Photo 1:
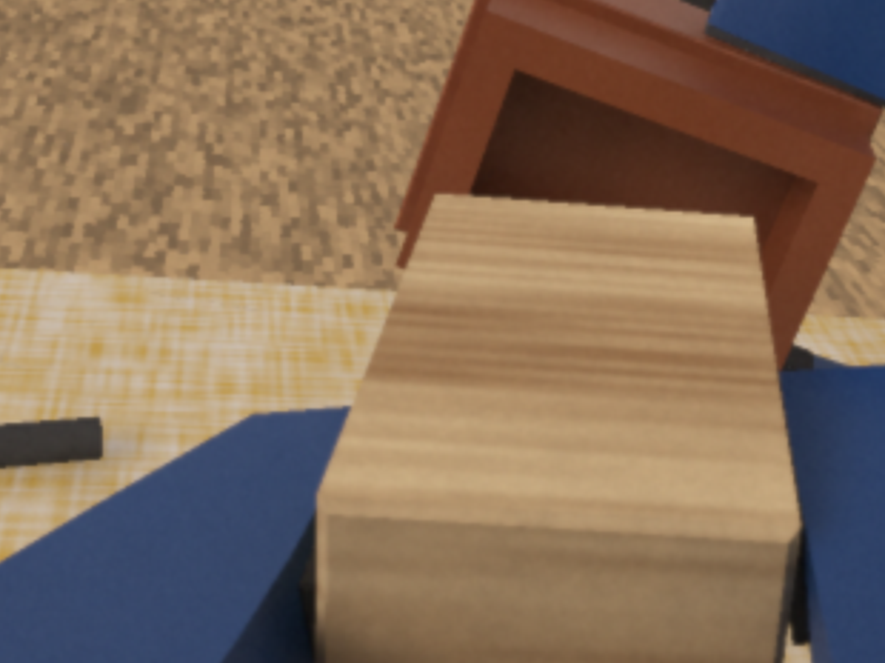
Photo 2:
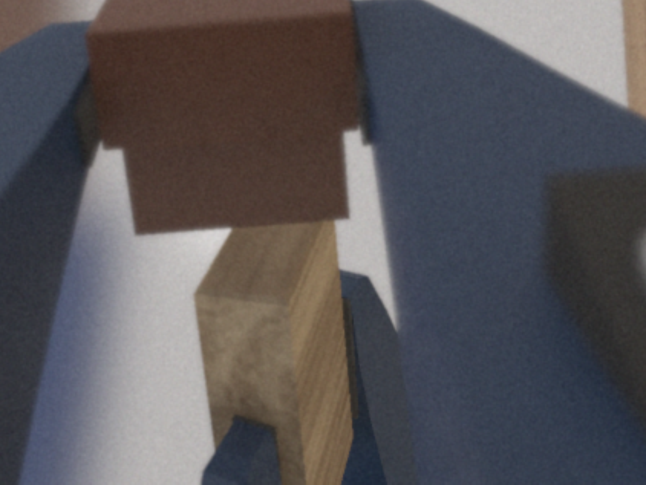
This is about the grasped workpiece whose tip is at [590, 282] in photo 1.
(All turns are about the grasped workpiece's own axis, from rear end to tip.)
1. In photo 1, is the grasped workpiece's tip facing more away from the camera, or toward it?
Away

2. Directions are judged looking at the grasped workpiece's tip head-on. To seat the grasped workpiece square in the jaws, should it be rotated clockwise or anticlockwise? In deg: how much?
Clockwise, 9 degrees

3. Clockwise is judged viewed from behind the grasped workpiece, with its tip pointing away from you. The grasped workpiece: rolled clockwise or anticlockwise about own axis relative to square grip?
Clockwise

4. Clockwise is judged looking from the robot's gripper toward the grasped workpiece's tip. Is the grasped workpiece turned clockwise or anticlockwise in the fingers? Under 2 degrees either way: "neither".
Clockwise
